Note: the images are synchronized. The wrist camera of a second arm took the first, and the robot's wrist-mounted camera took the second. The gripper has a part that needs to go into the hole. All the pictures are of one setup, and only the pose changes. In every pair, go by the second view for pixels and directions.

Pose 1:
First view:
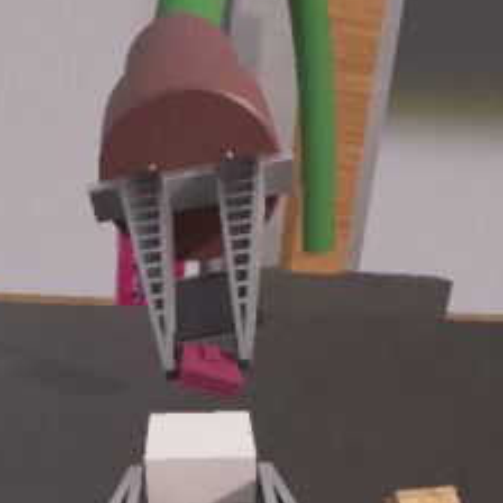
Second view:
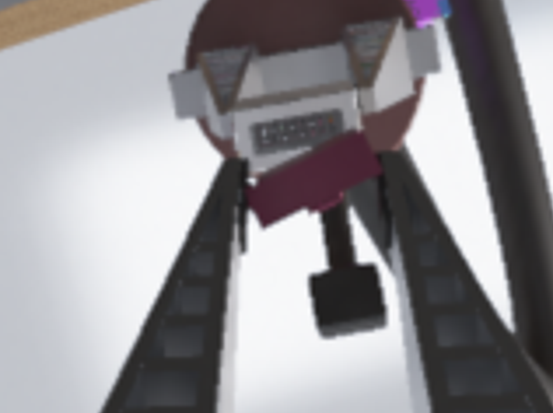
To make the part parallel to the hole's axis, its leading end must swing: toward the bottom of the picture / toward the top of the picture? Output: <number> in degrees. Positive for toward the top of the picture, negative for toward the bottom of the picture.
5

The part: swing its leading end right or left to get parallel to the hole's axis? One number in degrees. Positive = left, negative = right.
1

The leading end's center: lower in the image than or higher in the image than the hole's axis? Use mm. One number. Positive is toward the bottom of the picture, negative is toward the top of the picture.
2

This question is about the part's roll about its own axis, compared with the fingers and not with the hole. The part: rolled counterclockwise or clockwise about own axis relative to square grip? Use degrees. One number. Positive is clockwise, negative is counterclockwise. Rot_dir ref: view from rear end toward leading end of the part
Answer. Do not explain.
-24

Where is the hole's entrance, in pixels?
[297, 132]

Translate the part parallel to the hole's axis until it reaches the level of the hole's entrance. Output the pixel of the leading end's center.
[316, 143]

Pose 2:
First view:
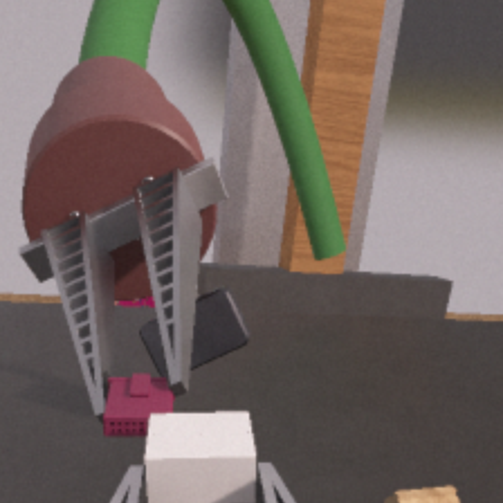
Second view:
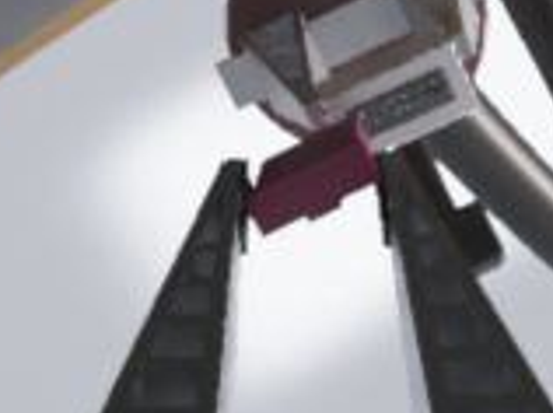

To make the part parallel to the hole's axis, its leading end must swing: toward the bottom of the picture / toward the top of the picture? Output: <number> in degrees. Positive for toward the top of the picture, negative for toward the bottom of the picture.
1

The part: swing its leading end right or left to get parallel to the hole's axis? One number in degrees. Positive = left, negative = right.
2

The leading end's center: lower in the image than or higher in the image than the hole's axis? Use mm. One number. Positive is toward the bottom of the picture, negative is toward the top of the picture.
8

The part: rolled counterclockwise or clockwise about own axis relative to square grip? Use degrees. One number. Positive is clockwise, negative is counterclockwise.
-24

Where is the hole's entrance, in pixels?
[400, 104]

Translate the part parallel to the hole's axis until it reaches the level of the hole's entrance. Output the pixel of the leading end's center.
[315, 146]

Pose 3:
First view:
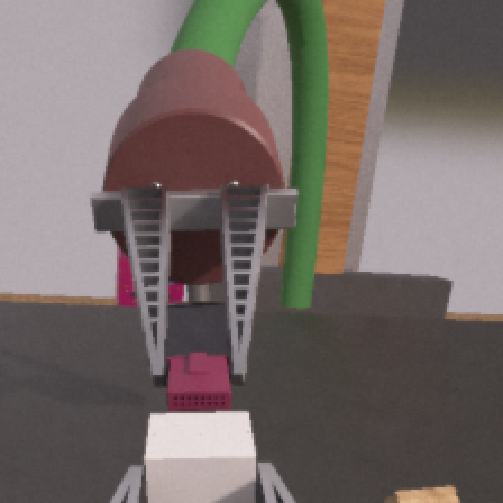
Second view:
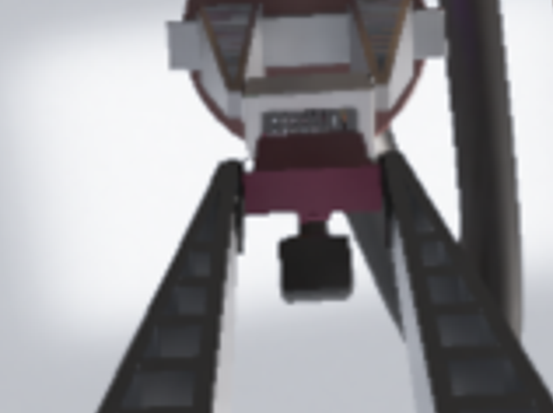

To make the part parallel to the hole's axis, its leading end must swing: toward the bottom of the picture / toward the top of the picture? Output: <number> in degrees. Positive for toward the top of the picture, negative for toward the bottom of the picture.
0

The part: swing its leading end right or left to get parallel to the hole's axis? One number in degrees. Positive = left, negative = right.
0

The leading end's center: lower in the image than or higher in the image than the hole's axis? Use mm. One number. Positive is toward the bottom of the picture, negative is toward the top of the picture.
0

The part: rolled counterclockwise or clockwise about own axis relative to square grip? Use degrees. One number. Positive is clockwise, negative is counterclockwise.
0

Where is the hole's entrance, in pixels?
[309, 126]

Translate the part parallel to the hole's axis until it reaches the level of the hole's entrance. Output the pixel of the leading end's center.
[309, 126]
